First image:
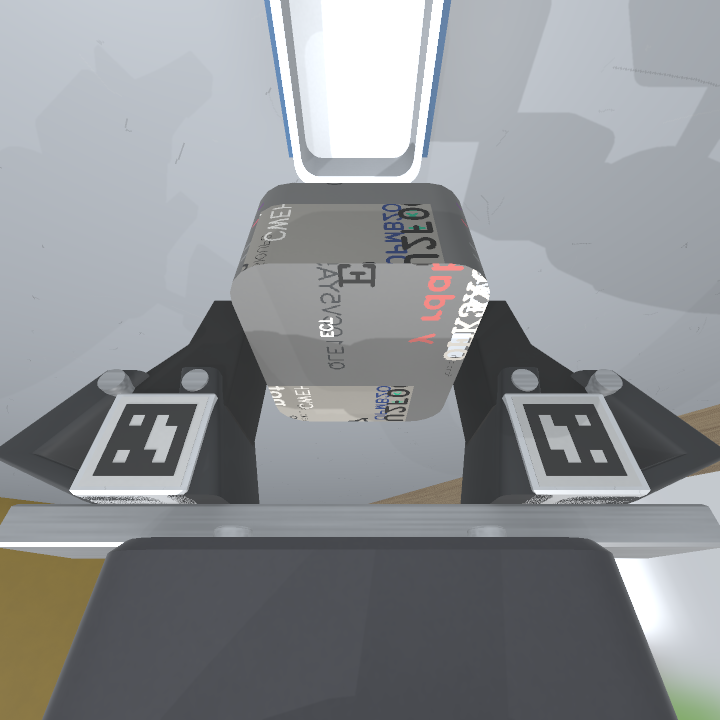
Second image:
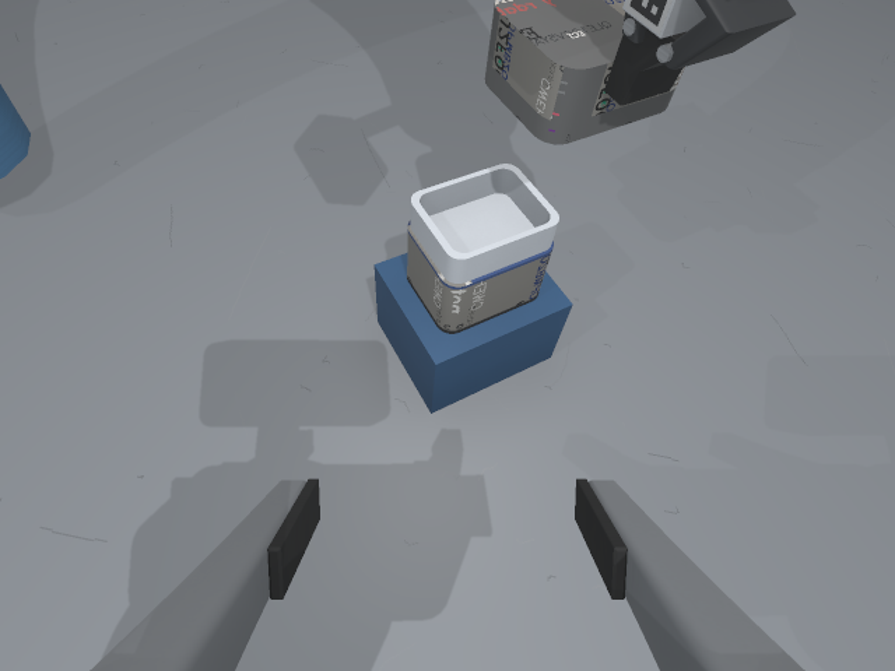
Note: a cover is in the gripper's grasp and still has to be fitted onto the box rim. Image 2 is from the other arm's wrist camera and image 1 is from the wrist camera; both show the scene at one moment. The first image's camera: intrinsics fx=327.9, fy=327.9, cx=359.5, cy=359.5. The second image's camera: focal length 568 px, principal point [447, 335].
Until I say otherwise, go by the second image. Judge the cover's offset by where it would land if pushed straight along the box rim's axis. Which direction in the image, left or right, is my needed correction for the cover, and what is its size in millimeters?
Left, 26 mm
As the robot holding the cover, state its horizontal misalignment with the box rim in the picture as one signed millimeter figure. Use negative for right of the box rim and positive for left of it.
-26 mm
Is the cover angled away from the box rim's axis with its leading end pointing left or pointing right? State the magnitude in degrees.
0°
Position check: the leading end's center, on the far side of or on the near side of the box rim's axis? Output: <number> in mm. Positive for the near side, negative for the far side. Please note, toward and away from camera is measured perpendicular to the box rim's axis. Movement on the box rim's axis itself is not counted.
-24
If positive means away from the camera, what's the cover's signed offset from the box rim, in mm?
+24 mm
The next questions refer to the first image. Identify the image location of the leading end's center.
[359, 288]
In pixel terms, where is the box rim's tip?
[357, 90]
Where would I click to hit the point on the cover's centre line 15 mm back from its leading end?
[359, 326]
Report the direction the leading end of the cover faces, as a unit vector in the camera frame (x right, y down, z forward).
[0.00, -0.81, 0.59]
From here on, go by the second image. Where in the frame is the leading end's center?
[576, 91]
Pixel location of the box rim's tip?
[485, 208]
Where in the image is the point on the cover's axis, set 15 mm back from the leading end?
[586, 53]
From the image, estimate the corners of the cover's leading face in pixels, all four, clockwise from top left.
[475, 74], [599, 42], [677, 108], [547, 150]
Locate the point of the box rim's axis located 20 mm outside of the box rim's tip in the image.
[491, 171]
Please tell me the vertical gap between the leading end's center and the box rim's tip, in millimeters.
46 mm
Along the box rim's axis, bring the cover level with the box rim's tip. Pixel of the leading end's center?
[550, 183]
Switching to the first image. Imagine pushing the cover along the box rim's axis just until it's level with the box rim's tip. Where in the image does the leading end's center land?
[359, 206]
